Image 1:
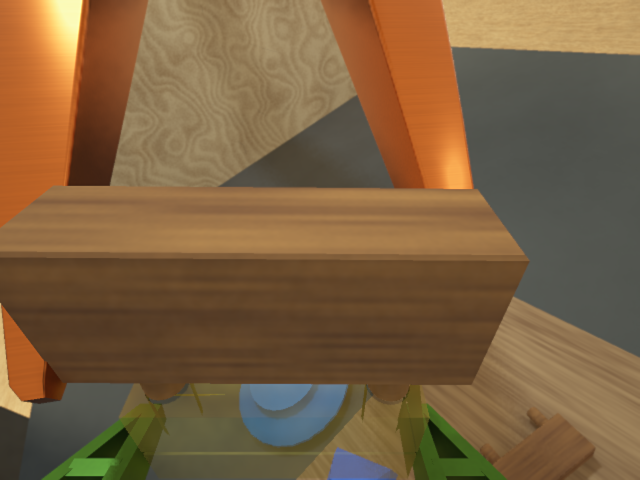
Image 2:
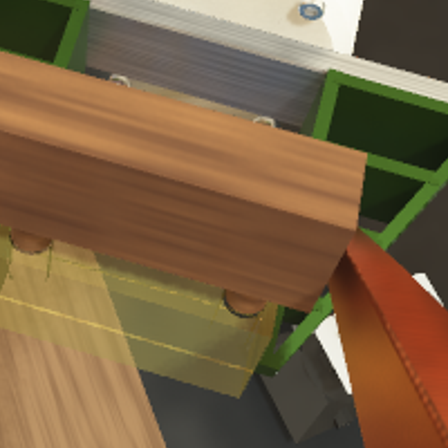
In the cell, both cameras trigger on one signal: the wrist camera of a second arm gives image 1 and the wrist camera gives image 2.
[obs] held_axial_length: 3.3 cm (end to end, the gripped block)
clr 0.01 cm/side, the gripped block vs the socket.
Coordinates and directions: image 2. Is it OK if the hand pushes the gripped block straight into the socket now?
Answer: Yes. It's lined up and straight, so push it straight in.

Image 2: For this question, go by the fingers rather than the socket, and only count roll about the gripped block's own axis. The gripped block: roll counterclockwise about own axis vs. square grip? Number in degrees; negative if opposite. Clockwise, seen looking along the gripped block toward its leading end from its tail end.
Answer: -10.7
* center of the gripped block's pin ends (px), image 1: (277, 382)
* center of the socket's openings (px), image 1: (277, 383)
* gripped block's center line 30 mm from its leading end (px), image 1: (260, 235)
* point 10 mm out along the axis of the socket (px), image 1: (272, 345)
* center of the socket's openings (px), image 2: (137, 267)
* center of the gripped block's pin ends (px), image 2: (137, 266)
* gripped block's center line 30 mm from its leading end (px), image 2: (166, 147)
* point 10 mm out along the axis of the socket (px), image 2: (146, 233)
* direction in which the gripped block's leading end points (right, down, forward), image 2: [-0.12, 0.56, 0.82]
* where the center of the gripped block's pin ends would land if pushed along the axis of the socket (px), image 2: (137, 267)
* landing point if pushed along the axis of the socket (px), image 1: (277, 383)
